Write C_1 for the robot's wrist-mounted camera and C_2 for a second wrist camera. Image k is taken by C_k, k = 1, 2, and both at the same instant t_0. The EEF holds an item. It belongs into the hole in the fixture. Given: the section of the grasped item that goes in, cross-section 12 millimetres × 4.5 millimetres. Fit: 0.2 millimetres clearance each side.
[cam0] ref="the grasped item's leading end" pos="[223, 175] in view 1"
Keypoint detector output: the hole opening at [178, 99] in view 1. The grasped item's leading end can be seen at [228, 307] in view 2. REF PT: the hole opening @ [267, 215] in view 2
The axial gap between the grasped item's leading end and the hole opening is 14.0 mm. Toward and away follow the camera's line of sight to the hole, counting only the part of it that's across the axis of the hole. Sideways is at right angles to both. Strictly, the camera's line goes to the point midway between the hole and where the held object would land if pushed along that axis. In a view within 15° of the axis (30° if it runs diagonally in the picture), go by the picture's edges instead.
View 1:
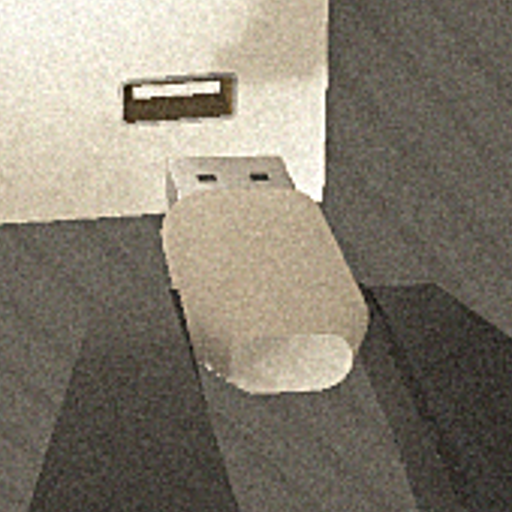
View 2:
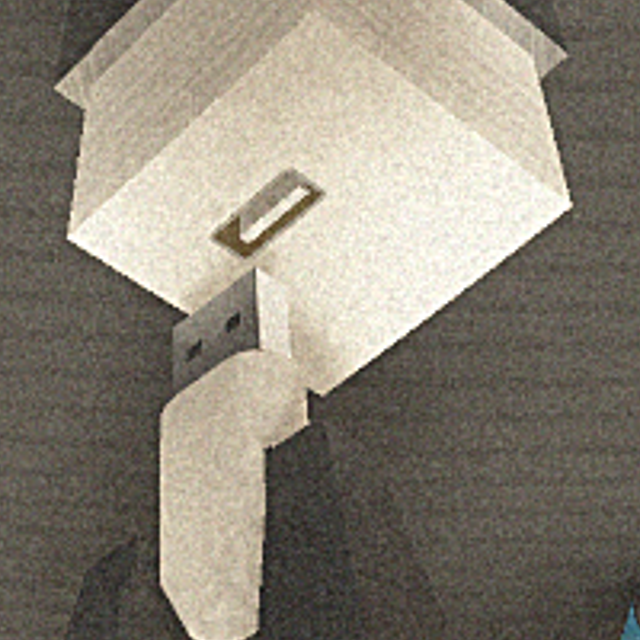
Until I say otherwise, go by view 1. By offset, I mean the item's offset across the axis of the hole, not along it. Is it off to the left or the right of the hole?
right
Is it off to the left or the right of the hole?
right
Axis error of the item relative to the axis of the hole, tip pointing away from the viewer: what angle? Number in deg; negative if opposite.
2.1
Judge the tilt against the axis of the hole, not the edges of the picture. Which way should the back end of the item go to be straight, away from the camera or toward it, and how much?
Away from the camera, 2.1 degrees.
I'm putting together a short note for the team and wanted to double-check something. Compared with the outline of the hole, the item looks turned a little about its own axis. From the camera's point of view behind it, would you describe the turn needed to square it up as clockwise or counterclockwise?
Counterclockwise
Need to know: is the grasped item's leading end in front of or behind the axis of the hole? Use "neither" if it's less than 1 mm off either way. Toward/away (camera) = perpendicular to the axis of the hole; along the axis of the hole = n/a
Behind
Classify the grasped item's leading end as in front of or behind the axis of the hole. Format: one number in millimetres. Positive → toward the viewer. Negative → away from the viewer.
-3.6
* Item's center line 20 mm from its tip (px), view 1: [255, 264]
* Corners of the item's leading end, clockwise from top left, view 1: [166, 156], [281, 154], [278, 193], [165, 196]
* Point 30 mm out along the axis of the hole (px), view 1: [222, 225]
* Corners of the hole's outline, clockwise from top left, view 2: [212, 236], [289, 170], [322, 194], [246, 258]
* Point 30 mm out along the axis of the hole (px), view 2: [269, 425]
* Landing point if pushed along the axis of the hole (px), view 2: [230, 217]
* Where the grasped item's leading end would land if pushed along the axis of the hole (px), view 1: [203, 121]
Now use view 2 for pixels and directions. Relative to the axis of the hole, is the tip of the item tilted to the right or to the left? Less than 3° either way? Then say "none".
none
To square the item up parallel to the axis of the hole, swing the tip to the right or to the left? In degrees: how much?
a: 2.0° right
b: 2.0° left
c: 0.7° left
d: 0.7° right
a
